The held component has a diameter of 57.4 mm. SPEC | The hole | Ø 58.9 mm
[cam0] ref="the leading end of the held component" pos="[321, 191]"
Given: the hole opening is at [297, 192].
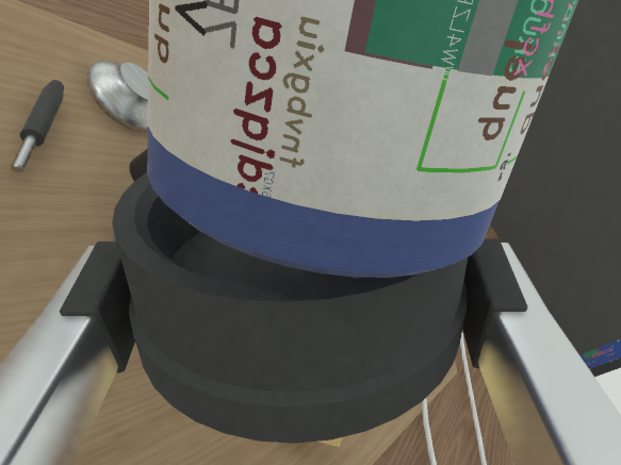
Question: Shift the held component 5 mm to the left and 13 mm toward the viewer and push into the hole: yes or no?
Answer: No. That move goes the wrong way. Swing the held component's back end 11° to the left and 3° toward the viewer, pivoting on its leading end. Shift the held component 5 mm to the left and 13 mm away from the viewer. Then guide it straight in.
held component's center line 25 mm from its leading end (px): [351, 41]
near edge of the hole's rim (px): [296, 277]
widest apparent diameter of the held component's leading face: 315 px
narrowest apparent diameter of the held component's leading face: 126 px
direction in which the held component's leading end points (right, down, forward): [-0.20, 0.85, 0.48]
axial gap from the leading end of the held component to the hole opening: 6 mm
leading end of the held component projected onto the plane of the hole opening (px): [322, 222]
